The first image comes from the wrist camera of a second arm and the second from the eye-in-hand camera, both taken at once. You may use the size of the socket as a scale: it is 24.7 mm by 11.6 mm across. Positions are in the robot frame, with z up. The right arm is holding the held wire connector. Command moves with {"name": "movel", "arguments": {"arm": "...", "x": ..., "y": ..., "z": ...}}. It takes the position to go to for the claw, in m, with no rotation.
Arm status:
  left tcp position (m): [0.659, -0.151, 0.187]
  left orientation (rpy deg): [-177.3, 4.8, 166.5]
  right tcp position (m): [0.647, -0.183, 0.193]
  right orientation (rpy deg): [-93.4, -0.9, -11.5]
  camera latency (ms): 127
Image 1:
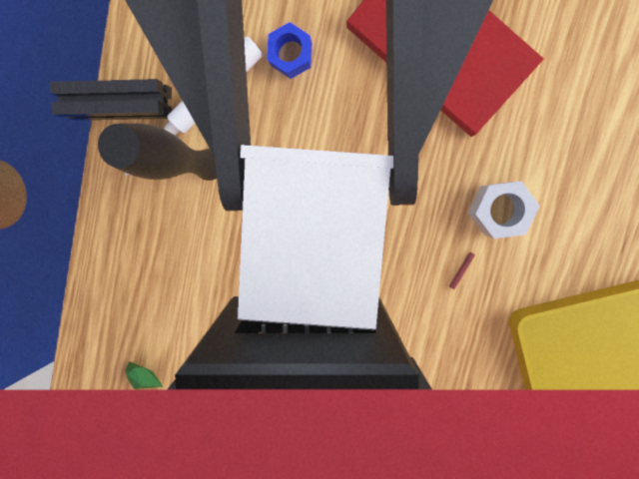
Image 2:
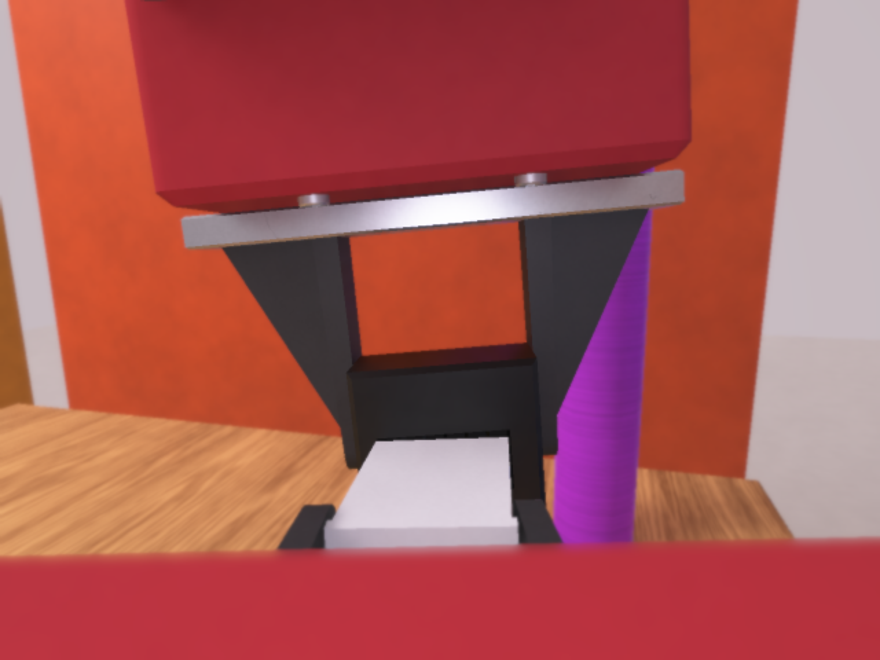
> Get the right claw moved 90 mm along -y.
{"name": "movel", "arguments": {"arm": "right", "x": 0.647, "y": -0.273, "z": 0.193}}
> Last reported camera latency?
127 ms
